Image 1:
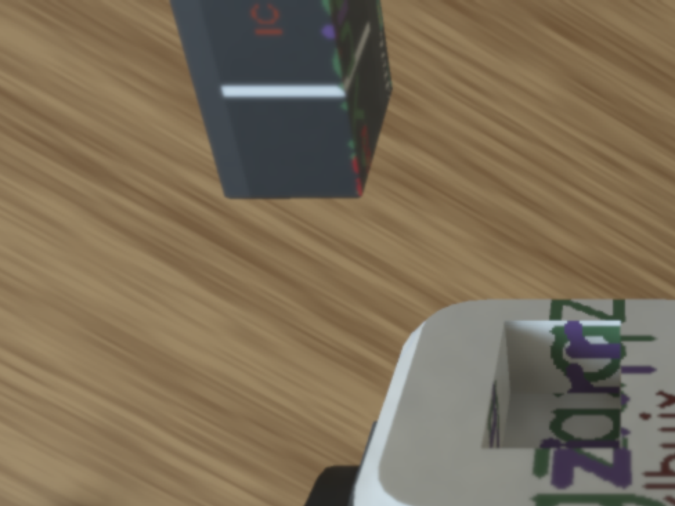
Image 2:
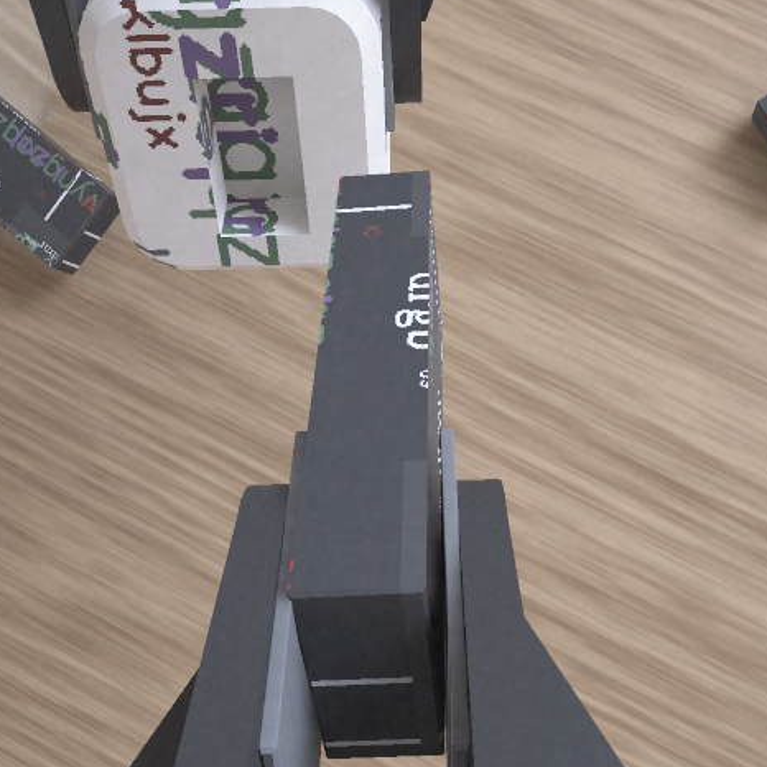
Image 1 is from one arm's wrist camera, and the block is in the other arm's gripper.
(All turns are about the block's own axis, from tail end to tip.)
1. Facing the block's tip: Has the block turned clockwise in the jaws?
Yes

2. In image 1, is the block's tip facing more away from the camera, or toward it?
Away

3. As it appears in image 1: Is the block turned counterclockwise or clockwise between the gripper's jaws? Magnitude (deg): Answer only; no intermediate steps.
Counterclockwise, 3 degrees
